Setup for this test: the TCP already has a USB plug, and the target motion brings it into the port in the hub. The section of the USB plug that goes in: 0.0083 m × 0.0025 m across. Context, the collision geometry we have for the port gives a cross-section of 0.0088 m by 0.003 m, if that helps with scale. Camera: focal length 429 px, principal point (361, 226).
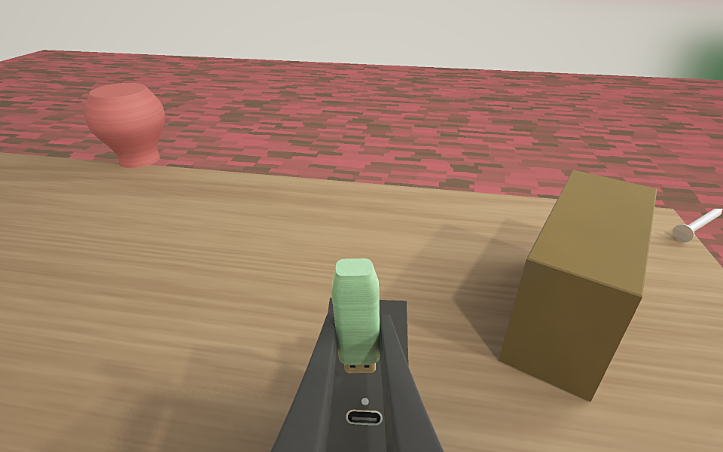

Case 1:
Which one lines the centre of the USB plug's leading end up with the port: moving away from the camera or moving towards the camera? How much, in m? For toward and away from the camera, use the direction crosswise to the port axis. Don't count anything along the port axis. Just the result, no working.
0.008 m towards
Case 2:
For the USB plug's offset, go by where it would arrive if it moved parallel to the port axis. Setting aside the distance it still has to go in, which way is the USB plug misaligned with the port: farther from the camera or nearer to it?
Farther
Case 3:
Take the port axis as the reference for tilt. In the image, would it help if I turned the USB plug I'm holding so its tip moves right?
No
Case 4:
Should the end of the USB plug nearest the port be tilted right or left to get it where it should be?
left
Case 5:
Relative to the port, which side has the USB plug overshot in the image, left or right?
Left
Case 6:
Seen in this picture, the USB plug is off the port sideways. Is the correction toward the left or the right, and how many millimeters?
Toward the right, 1 mm
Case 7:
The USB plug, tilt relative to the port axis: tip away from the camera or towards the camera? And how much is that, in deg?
1° towards
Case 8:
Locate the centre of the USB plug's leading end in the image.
(360, 369)
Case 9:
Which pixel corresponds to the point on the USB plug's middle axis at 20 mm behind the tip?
(357, 321)
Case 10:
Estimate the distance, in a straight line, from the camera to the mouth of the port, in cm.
12.6 cm
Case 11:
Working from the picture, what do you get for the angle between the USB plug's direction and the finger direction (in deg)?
69
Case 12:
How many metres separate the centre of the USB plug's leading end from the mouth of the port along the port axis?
0.010 m
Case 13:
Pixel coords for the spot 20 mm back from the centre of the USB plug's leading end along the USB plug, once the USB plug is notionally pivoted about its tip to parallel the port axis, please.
(359, 323)
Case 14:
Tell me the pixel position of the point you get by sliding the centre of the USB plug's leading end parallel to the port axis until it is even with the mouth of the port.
(360, 388)
